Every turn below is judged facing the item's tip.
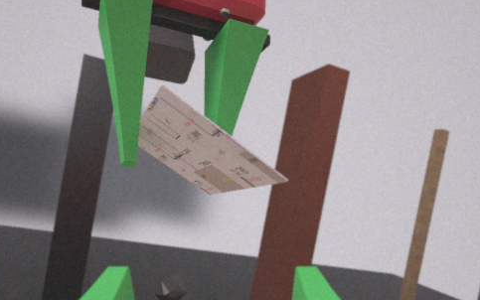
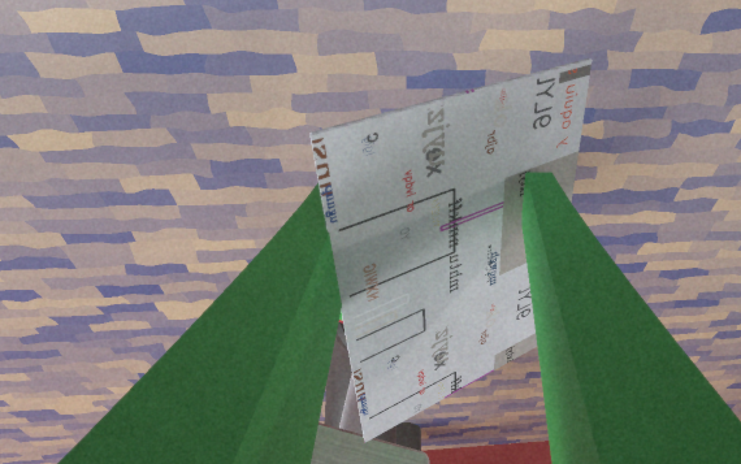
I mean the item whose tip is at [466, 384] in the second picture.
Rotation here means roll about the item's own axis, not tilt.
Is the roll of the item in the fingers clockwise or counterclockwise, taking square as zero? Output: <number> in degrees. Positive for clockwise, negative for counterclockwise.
+28
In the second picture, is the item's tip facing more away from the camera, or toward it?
Away
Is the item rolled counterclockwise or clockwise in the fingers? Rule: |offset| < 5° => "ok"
Clockwise
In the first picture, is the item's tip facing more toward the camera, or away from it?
Toward
